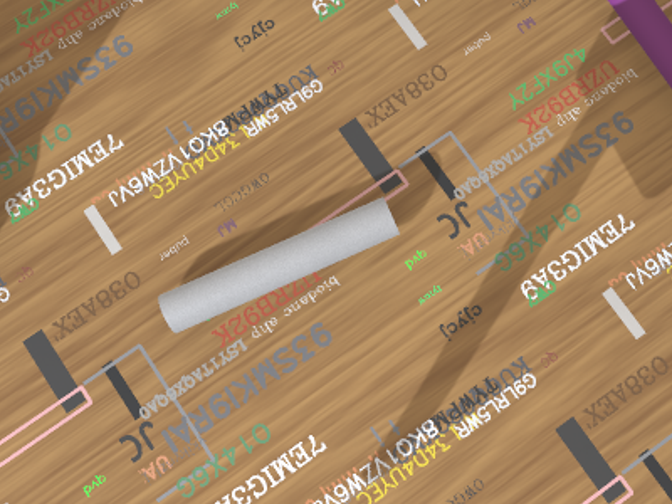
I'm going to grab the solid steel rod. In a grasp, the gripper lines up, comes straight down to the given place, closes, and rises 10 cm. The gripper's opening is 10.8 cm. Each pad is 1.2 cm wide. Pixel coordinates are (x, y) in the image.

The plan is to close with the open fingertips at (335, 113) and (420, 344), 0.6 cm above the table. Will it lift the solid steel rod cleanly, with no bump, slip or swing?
Yes
